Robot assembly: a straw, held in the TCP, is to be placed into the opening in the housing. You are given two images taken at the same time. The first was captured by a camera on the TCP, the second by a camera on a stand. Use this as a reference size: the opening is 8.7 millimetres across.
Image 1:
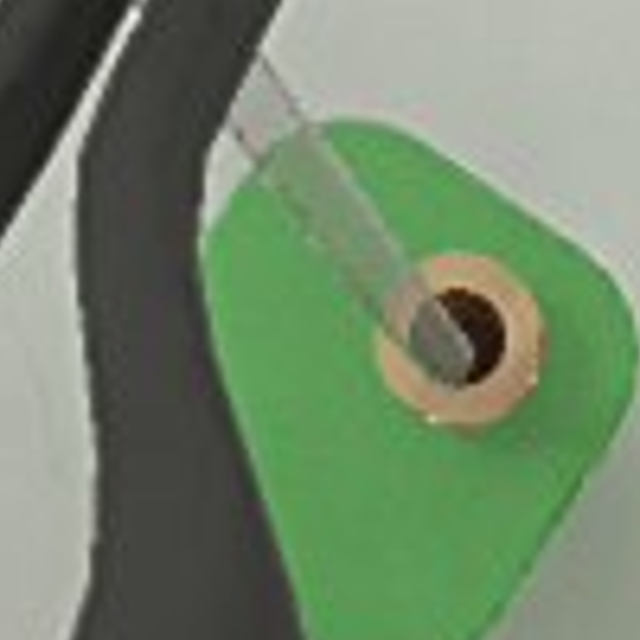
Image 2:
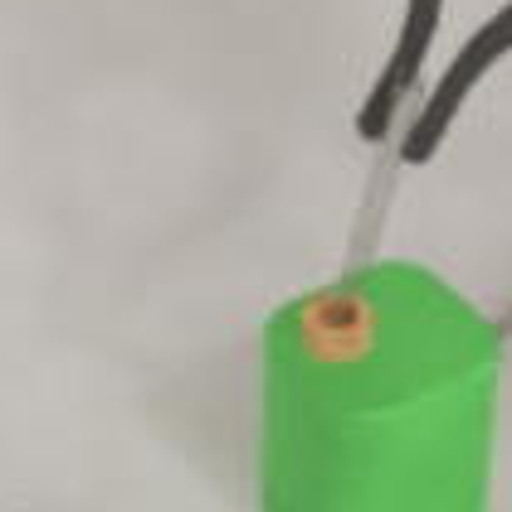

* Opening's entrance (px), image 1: [457, 338]
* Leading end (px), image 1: [443, 358]
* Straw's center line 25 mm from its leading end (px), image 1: [360, 249]
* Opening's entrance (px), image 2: [337, 315]
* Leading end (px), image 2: [346, 299]
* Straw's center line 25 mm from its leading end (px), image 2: [362, 245]
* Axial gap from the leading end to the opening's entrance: 3.2 mm
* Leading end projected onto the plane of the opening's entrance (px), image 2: [345, 310]
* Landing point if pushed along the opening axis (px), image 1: [445, 361]
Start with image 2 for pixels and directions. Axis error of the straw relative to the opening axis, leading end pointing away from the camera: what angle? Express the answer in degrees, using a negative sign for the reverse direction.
+20.1
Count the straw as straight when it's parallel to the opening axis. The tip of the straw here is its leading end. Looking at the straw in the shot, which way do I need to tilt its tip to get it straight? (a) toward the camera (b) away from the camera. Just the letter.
a
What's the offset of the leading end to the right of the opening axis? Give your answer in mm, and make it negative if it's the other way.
+1.8
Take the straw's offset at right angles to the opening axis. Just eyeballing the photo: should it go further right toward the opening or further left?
It should go further left.
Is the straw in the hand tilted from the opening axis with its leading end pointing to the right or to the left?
Left
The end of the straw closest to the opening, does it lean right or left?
It leans left.
